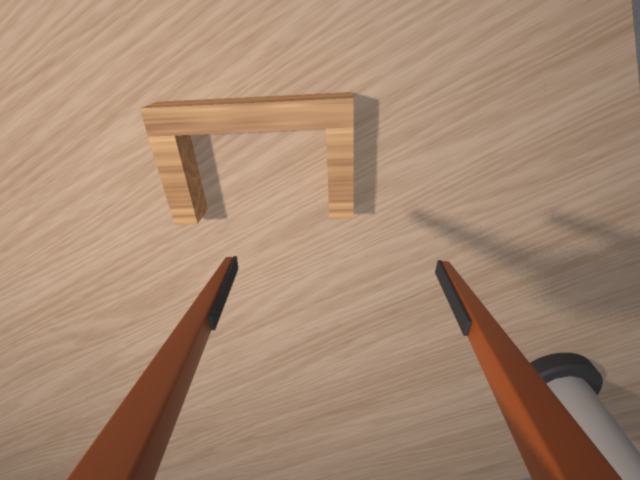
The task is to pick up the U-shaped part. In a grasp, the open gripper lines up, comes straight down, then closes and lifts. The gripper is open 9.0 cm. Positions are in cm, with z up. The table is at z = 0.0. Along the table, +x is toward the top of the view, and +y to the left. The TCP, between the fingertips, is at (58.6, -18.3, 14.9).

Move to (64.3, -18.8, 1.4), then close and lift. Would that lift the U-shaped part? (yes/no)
no

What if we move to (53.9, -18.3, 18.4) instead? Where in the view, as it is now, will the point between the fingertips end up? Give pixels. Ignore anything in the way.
(336, 398)

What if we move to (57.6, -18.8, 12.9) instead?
(344, 258)

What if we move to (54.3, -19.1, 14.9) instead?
(349, 331)

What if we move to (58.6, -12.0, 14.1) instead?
(203, 253)
